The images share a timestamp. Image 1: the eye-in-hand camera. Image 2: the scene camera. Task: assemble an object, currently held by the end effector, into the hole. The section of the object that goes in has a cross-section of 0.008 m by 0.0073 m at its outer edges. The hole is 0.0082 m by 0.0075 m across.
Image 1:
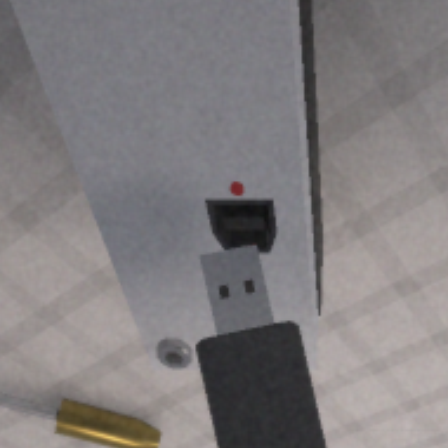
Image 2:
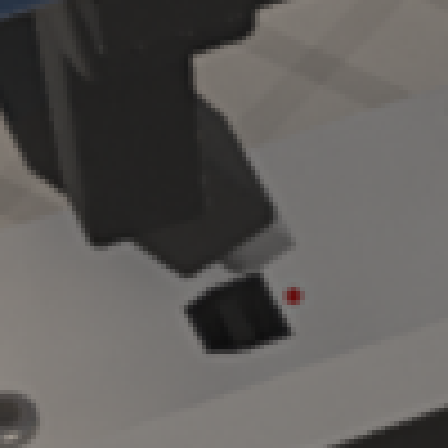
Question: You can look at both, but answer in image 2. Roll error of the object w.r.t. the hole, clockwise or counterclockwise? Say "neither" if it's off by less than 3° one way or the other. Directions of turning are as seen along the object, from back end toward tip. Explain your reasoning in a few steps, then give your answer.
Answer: Across its tip, its midline runs from (223, 253) to (281, 215)
Matched to the hole, that would run from (223, 253) to (281, 215)
So it's rolled about 0°
=> neither
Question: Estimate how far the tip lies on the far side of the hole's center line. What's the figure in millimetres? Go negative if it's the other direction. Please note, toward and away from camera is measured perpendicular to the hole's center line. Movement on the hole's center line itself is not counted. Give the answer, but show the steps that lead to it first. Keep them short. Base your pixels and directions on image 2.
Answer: Image 2: tip at (252, 234), hole at (235, 316)
Image 1: tip at (231, 260), hole at (243, 227)
Let g be the gap along the axis, d the offset away from image 2's camera, and s the offset to the right in image 2
s ≈ 2.7 mm
In image 2 it looks 8.2 mm out along the axis: 0.66 g + 0.75 d = 8.2
In image 1 it looks -1.3 mm across the axis (right is positive): -1.0 d + 0.04 s = -1.3
Solving: g = 10.8 mm, d = 1.4 mm
=> +1.4
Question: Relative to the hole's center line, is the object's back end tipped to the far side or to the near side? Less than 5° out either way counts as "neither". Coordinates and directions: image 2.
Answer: Near side
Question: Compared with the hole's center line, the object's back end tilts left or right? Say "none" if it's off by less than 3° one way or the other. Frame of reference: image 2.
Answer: Left
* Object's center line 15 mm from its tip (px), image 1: (254, 363)
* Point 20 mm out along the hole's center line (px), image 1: (233, 323)
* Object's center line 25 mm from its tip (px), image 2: (148, 154)
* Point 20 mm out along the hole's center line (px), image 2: (219, 185)
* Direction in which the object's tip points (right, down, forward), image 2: [0.38, 0.27, 0.88]
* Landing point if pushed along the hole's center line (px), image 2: (260, 304)
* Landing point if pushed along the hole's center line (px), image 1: (237, 210)
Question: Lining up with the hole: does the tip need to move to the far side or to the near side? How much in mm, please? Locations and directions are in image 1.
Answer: 2.8 mm to the far side
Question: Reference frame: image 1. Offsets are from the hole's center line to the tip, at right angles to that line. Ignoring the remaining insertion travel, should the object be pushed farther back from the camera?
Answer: Yes.
